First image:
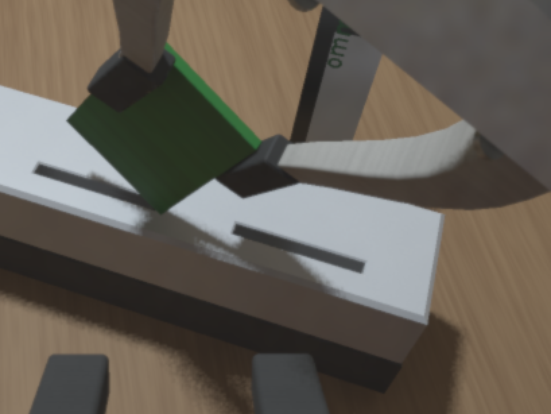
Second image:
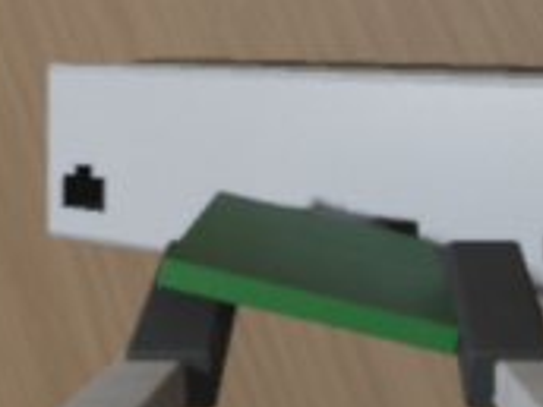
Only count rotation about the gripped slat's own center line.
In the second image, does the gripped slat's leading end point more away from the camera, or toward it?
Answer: Away
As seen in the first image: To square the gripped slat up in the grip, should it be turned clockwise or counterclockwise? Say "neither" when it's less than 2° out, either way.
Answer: Counterclockwise
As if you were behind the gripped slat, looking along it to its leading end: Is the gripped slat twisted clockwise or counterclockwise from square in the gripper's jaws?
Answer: Clockwise
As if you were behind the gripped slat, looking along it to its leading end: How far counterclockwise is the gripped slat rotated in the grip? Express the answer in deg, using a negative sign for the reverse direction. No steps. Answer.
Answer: -14
